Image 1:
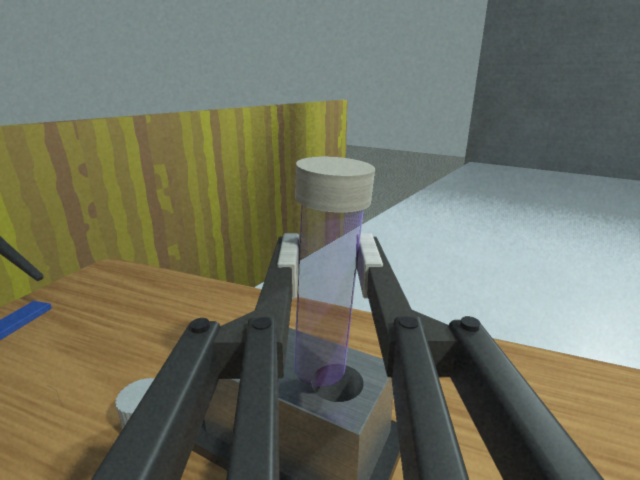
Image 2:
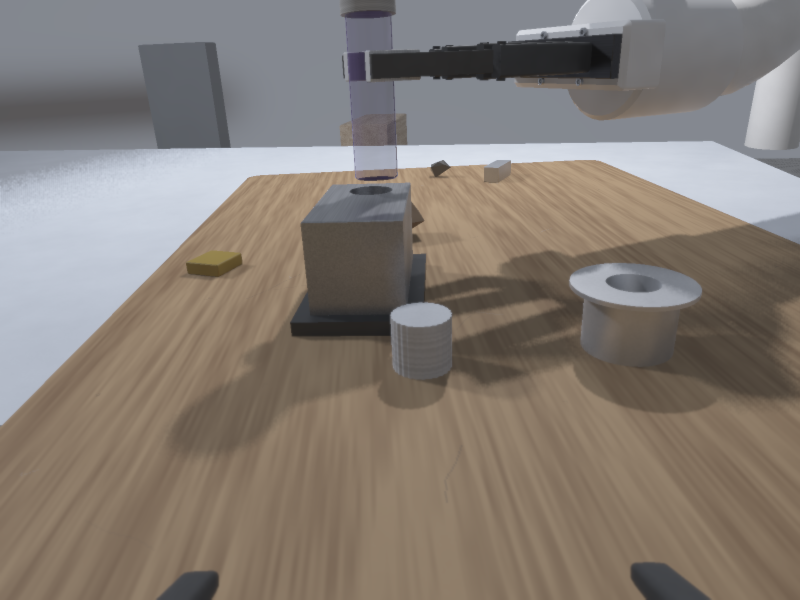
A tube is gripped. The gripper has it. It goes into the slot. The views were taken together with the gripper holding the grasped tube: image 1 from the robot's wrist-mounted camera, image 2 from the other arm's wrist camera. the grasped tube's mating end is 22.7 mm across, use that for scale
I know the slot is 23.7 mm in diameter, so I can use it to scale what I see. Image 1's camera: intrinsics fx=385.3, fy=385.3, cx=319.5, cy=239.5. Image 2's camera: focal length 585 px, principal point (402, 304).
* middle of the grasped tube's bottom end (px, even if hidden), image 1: (319, 368)
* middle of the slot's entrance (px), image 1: (337, 381)
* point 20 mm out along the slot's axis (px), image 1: (338, 345)
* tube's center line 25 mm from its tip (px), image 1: (323, 322)
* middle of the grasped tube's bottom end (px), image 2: (376, 178)
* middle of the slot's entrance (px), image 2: (371, 190)
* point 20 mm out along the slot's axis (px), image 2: (368, 153)
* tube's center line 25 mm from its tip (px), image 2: (374, 129)
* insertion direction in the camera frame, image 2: [0.04, 0.92, 0.39]
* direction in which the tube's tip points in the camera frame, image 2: [0.04, 0.95, 0.32]
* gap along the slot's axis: 7.7 mm
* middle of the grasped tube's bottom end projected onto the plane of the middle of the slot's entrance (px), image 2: (377, 192)
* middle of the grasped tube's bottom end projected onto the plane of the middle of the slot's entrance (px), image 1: (319, 382)
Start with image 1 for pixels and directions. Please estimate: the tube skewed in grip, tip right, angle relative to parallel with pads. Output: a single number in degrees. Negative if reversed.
-4
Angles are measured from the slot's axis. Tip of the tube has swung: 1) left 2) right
1
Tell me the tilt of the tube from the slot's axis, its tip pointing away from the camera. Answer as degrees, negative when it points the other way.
1
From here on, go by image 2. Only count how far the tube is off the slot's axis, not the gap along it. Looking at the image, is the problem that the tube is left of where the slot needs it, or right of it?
It's right of it.
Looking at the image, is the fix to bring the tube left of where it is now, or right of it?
The fix is to bring it left.
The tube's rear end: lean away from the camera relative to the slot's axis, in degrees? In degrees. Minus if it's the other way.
4
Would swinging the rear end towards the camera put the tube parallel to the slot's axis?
yes
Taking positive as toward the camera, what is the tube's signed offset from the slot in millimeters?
+7.4 mm
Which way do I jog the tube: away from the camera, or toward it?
away
